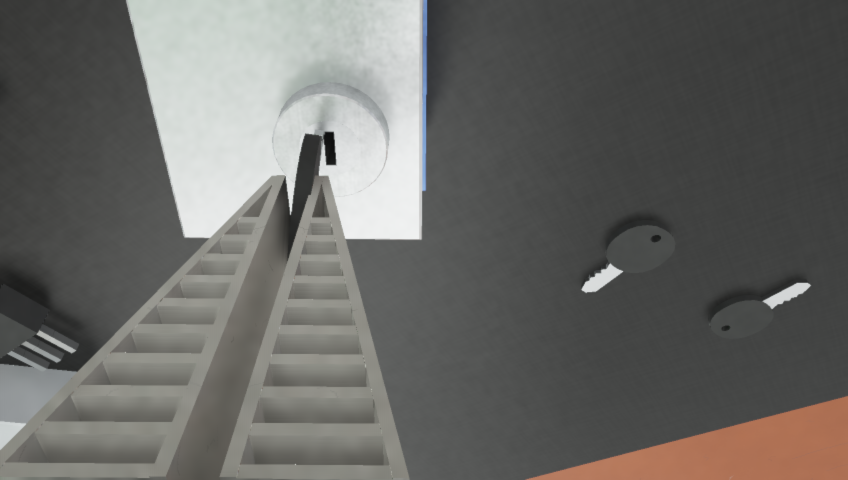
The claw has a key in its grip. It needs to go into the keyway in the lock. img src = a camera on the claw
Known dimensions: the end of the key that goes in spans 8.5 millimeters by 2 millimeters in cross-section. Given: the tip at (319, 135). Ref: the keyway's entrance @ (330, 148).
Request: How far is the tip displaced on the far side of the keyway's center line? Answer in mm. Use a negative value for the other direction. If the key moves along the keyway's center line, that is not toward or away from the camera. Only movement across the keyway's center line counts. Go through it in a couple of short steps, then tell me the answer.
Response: Tip at (319, 135), keyway at (330, 148)
Gap along the axis ≈ 0.2 mm
Pushed straight in, it lands at (319, 134)
Its miss has a component of 10.4 px towards the camera
Scale that way ≈ 3.74 px/mm
Offset = 10.4 / 3.74 = 2.8 mm
=> -2.8
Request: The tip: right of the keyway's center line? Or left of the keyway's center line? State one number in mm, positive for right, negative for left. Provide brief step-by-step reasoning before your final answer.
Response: Tip at (319, 135), keyway at (330, 148)
Gap along the axis ≈ 0.2 mm
Pushed straight in, it lands at (319, 134)
Its miss has a component of 13.4 px left
Scale that way ≈ 4.3 px/mm
Offset = 13.4 / 4.3 = 3.1 mm
=> -3.1
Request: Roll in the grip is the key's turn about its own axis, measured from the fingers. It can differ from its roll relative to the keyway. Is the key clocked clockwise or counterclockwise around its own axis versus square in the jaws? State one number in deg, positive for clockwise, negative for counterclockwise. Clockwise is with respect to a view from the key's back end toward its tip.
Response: +10
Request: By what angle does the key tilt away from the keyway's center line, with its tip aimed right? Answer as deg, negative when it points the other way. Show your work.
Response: Tip at (319, 135)
30 mm back along its center line: (305, 199)
If it were straight, that would be at (299, 203)
The difference has a component of 4.6 px right
At about 5.14 px/mm, that's 4.6 / 5.14 = 0.9 mm
Its back end leans asin(0.9 / 30) = 2° that way, so its tip points left
=> -2
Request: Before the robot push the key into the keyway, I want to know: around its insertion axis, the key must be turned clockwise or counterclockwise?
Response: Counterclockwise
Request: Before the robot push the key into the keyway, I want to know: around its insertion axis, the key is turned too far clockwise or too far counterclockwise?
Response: Too far clockwise
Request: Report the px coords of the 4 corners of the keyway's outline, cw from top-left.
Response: (323, 131), (334, 131), (336, 165), (326, 165)
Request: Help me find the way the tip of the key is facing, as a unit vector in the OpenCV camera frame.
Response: [-0.04, -0.55, 0.83]
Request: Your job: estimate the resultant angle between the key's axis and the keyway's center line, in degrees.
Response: 3°
